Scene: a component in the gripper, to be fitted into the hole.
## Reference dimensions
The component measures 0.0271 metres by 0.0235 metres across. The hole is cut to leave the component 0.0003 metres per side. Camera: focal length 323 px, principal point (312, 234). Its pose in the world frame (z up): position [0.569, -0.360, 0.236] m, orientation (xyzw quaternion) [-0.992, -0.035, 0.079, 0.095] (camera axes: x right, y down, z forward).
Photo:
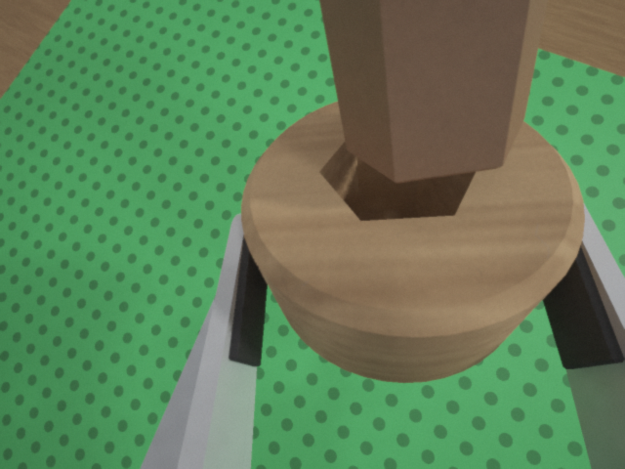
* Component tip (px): (430, 139)
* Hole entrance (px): (397, 165)
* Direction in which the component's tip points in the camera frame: [0.23, 0.73, 0.64]
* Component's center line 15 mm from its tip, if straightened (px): (447, 40)
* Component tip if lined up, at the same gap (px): (399, 144)
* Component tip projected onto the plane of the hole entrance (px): (426, 161)
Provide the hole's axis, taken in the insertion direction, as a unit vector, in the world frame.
[0.05, -0.43, -0.90]
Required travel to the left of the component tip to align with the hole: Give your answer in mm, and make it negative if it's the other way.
+4.7
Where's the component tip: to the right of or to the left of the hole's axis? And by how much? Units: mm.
Right, 4.7 mm
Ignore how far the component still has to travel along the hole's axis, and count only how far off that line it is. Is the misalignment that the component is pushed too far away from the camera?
Yes
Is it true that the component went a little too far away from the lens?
Yes
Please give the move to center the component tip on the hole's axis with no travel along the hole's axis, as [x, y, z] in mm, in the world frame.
[-4.9, -0.9, 0.2]
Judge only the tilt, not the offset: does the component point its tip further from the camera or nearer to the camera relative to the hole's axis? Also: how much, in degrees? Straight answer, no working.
Nearer, 9°
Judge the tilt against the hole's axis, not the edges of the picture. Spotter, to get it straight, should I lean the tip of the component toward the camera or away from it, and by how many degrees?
Away from the camera, 9°
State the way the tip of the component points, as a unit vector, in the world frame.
[0.17, -0.58, -0.80]
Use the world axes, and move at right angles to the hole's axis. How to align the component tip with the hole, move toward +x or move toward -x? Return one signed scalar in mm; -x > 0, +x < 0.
+4.9
